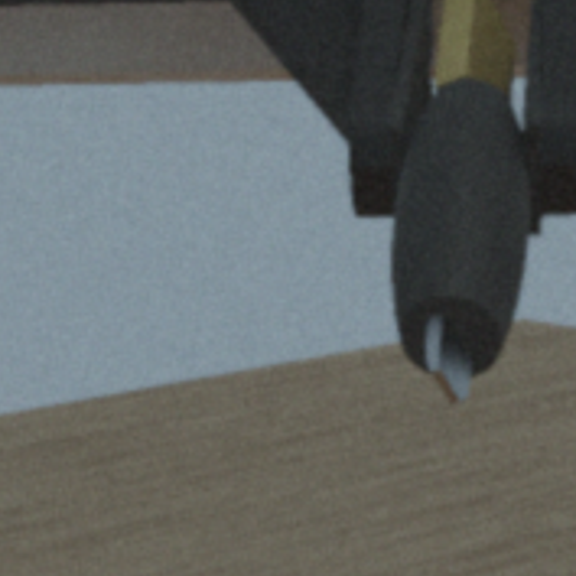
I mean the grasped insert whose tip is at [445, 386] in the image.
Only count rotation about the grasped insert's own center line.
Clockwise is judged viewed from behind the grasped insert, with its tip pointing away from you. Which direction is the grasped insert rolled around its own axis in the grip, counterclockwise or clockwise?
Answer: Clockwise

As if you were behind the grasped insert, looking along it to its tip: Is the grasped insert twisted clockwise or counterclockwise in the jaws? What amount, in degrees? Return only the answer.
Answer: Clockwise, 24°

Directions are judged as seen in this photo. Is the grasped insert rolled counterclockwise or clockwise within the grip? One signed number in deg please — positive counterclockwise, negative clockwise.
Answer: 24

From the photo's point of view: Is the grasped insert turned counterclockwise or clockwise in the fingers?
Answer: Counterclockwise
